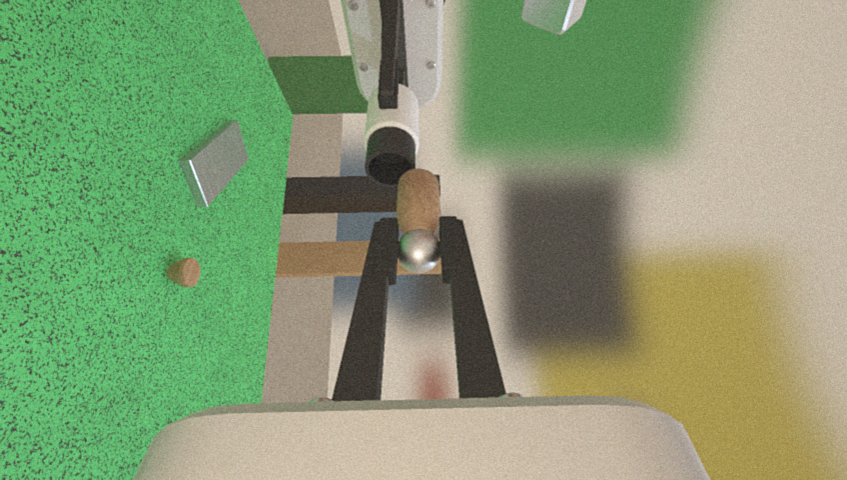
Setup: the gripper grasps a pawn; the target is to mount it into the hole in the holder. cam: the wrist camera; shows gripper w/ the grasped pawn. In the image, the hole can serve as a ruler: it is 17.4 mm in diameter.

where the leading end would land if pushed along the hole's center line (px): [418, 182]
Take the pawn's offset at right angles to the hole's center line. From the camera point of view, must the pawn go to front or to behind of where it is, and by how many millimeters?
To front, 6.8 mm
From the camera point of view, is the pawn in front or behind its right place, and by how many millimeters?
Behind, 6.8 mm
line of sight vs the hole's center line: 44°
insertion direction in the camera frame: [-0.02, -0.81, 0.58]
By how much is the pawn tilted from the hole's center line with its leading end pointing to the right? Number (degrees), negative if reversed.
1
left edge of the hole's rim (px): [368, 169]
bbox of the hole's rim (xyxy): [368, 152, 411, 184]
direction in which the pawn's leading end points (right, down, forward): [-0.01, -0.67, 0.74]
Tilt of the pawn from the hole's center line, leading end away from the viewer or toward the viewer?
away
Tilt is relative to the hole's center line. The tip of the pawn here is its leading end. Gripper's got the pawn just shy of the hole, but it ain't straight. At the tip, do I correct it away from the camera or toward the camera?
Toward
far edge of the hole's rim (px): [390, 184]
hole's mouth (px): [390, 169]
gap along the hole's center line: 0.0018 m
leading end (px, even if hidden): [418, 185]
